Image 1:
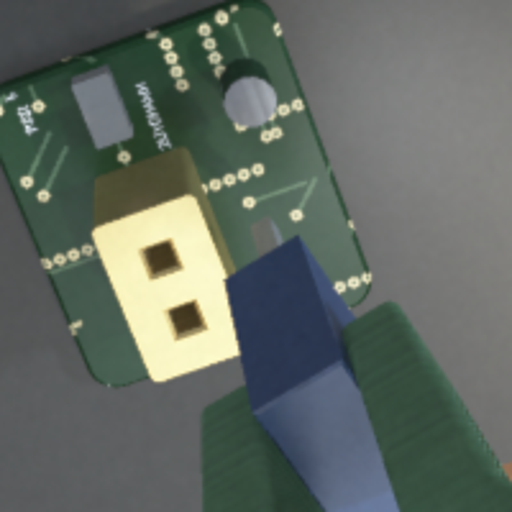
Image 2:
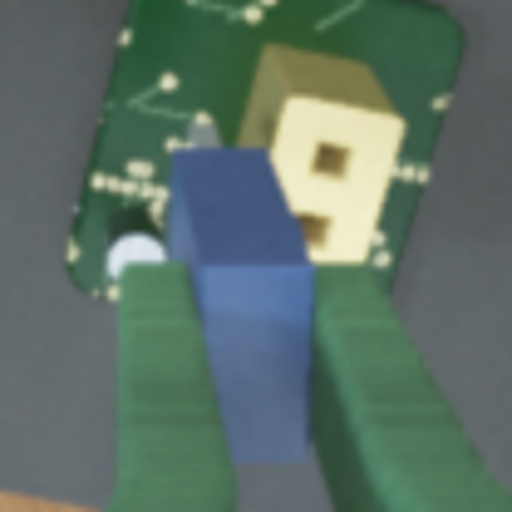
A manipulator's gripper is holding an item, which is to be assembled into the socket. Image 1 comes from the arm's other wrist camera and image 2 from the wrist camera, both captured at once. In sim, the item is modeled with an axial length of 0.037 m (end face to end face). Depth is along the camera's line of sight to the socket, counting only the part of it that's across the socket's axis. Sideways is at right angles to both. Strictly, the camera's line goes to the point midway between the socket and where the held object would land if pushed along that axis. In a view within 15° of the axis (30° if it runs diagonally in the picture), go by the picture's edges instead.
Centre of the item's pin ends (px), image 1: [283, 255]
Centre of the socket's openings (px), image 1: [173, 290]
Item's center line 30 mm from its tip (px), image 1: [333, 410]
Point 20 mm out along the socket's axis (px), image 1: [181, 385]
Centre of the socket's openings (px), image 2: [321, 196]
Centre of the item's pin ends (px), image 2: [200, 170]
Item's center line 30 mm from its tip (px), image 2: [242, 319]
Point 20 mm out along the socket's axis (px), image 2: [366, 299]
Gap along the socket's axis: 0.4 mm
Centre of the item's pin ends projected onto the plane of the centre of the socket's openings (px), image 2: [200, 168]
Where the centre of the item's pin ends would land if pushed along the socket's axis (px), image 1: [283, 254]
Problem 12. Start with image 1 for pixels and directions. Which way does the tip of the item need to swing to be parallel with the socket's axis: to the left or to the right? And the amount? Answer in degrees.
Right, 1 deg
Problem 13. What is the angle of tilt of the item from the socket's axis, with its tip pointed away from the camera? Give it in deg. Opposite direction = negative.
-2
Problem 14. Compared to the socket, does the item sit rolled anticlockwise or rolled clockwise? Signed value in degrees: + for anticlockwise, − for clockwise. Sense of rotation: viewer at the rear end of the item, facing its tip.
12
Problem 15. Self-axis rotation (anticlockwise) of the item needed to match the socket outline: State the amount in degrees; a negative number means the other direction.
-12
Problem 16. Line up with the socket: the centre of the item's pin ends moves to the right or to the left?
Left
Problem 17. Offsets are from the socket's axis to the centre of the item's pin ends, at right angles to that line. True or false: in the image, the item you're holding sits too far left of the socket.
False
